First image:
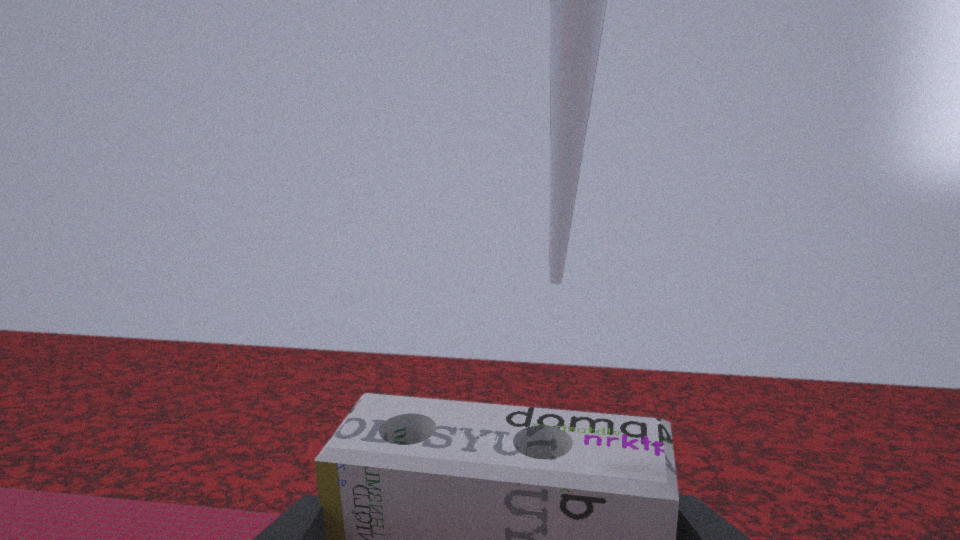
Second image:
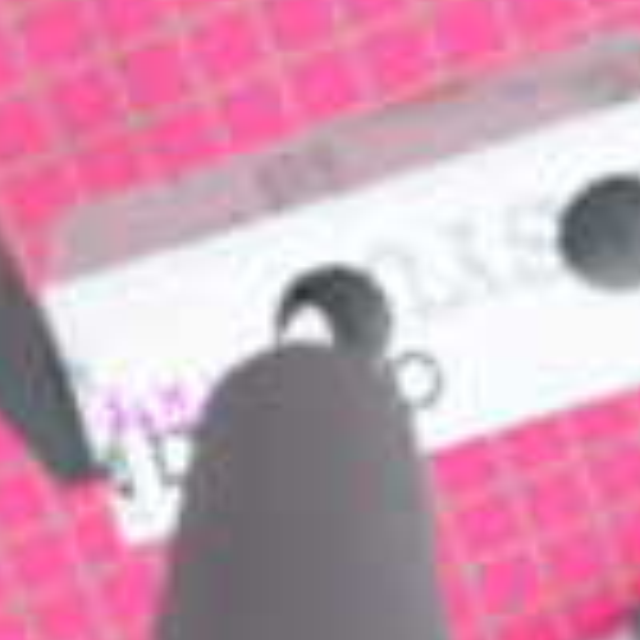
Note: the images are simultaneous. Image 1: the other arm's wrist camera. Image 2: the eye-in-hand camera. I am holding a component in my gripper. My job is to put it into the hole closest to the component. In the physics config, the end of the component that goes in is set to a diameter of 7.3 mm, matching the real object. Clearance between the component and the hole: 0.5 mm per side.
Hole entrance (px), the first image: [542, 441]
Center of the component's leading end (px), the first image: [555, 282]
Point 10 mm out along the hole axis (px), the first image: [543, 377]
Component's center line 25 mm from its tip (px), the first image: [573, 62]
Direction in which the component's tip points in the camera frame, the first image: [-0.04, 0.93, 0.35]
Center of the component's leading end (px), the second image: [309, 321]
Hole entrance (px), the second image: [333, 324]
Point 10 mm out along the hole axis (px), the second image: [344, 348]
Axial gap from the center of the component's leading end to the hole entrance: 25.4 mm
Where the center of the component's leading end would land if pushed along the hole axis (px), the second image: [285, 264]
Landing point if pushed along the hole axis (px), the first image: [552, 463]
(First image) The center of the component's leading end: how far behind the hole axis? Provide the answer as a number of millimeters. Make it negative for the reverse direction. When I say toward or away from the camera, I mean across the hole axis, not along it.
-5.0
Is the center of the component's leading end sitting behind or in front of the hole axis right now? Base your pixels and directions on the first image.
In front
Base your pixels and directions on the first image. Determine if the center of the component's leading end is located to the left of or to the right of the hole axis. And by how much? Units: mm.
Right, 1.4 mm
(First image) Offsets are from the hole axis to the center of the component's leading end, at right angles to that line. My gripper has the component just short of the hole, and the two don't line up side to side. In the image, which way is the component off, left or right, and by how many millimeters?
Right, 1.4 mm
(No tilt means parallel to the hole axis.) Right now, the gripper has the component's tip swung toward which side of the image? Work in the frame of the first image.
Left
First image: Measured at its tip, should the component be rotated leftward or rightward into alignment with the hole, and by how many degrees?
Rightward, 4°
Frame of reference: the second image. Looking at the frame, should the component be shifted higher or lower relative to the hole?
Lower
